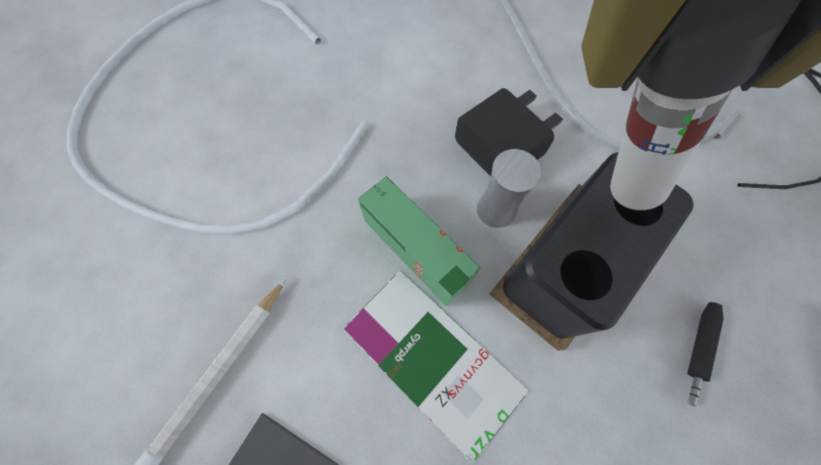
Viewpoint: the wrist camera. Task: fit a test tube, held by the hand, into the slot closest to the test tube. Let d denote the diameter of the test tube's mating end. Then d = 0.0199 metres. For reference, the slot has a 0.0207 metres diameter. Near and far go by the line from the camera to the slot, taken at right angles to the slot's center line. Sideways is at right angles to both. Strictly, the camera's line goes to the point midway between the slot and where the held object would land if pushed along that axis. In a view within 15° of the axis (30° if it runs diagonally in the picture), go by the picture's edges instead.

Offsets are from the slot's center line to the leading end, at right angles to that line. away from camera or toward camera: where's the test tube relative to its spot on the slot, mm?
toward camera, 8.3 mm
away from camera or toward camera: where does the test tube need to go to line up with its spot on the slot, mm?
away from camera, 8.3 mm
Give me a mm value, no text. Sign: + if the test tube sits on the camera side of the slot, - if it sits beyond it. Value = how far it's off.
8.3
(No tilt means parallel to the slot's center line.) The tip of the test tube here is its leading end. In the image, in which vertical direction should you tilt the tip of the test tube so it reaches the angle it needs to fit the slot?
Up
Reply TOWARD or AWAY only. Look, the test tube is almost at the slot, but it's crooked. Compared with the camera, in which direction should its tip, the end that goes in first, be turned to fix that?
TOWARD
